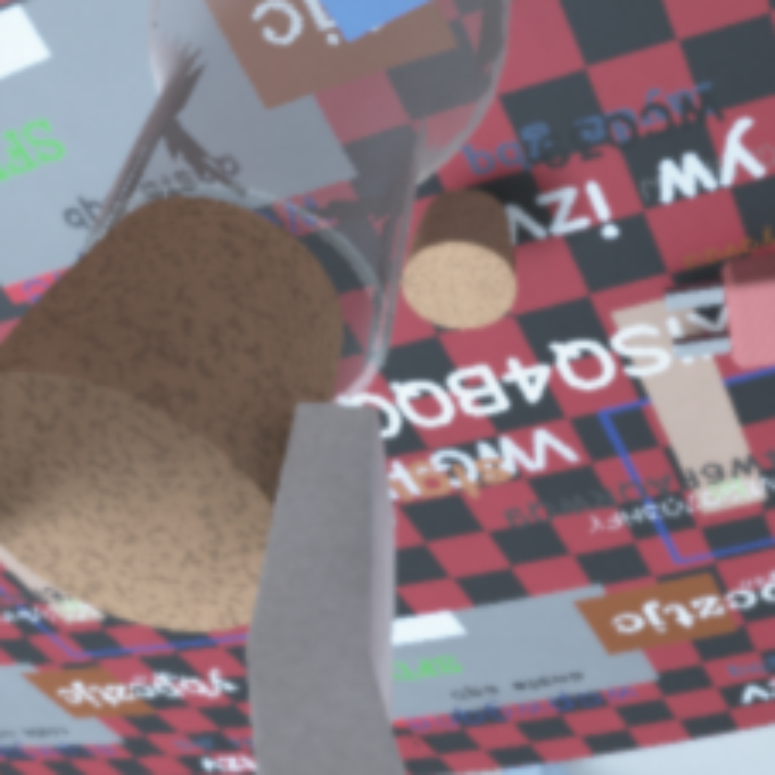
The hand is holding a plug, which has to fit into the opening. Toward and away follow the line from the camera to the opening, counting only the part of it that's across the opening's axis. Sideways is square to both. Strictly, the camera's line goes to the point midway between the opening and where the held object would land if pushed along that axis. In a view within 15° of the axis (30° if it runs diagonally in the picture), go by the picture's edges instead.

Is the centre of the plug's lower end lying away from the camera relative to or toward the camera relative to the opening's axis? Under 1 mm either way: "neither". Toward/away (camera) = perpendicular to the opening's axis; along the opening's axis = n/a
toward
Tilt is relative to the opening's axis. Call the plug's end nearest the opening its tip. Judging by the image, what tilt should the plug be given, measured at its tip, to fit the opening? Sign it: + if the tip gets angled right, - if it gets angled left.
-7.1°
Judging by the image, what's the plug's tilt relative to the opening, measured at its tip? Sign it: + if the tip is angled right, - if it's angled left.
7.1°
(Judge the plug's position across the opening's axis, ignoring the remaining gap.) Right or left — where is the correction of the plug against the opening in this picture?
Right
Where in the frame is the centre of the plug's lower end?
(219, 303)
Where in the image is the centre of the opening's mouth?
(229, 315)
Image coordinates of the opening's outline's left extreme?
(90, 267)
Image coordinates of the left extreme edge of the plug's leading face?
(104, 251)
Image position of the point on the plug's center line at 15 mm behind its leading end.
(166, 403)
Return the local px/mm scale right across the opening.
9.4
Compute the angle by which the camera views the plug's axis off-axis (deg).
45.5
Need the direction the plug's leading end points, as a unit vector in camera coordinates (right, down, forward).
[0.11, -0.53, 0.84]
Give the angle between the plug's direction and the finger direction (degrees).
6.9
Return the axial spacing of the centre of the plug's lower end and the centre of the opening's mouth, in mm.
1.8
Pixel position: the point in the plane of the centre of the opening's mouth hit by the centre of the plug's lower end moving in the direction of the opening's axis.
(223, 292)
